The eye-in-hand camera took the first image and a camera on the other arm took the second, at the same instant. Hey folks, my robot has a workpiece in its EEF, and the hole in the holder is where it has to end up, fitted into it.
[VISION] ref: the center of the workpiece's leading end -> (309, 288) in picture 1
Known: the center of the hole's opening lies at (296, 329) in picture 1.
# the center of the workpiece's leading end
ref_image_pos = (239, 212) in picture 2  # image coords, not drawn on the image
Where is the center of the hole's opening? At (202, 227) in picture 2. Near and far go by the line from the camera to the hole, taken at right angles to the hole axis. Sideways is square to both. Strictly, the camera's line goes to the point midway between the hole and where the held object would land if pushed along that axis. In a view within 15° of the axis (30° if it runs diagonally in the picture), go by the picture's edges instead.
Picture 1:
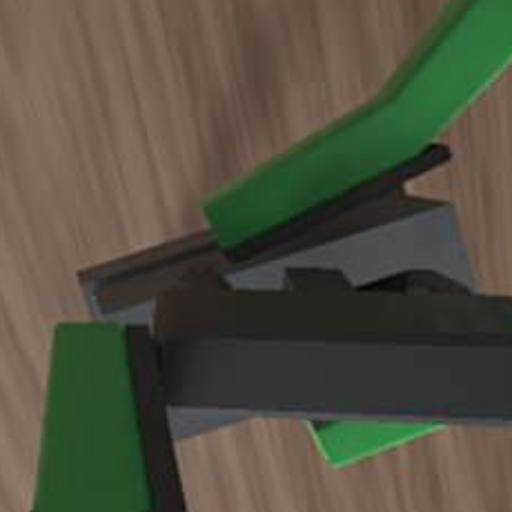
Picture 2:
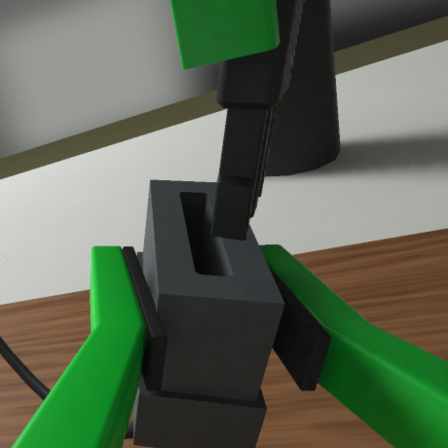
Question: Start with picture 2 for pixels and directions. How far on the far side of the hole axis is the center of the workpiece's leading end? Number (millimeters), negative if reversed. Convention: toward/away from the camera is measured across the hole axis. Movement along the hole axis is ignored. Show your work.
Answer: Picture 2: leading end at (239, 212), hole at (202, 227)
Picture 1: leading end at (309, 288), hole at (296, 329)
Let g be the gap along the axis, d the offset away from picture 2's camera, and s the offset to the right in picture 2
s ≈ 6.1 mm
In picture 2 it looks 3.9 mm out along the axis: 0.88 g + 0.47 d - 0.02 s = 3.9
In picture 1 it looks -1.9 mm out along the axis: 0.3 g - 0.7 d - 0.65 s = -1.9
Solving: g = 5.0 mm, d = -0.8 mm
Final answer: -0.8
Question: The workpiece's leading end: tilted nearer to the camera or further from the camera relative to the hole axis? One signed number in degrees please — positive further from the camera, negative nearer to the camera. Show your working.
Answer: If it were straight, the workpiece would be seen about 65° from end-on
It's seen about 72° from end-on
Its rear end leans 72 - 65 = 7° further from the camera, so its leading end points nearer to the camera
Final answer: -7
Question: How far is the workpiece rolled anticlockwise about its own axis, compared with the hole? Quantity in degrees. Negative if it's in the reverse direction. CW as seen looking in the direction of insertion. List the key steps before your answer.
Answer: Across its leading end, its midline runs from (223, 209) to (254, 214)
Matched to the hole, that would run from (223, 211) to (254, 212)
So it's rolled about 18° clockwise
Final answer: -18
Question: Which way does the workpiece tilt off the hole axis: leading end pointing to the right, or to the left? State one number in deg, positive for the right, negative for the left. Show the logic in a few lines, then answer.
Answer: Leading end at (239, 212)
20 mm back along its center line: (255, 104)
If it were straight, that would be at (260, 107)
The difference has a component of 4.9 px to the left
At about 6.3 px/mm, that's 4.9 / 6.3 = 0.8 mm
Its rear end leans asin(0.8 / 20) = 2° that way, so its leading end points to the right
Final answer: +2
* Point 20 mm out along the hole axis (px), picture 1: (340, 363)
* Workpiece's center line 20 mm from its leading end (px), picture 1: (331, 326)
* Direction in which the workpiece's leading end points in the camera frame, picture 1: [0.14, -0.21, 0.97]
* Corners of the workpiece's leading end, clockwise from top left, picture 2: (234, 190), (261, 193), (245, 241), (209, 235)
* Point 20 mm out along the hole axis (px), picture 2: (218, 131)
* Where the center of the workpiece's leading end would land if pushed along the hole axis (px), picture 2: (234, 234)
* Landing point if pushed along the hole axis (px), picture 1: (300, 282)
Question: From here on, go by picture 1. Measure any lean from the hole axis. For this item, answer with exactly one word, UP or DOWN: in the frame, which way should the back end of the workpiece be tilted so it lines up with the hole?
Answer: UP
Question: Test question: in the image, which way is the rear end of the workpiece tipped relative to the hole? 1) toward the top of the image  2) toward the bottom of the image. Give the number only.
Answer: 2
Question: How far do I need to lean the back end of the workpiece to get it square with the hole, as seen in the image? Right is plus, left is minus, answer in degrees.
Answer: 8°
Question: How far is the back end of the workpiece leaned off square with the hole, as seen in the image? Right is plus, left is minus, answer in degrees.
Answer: -8°
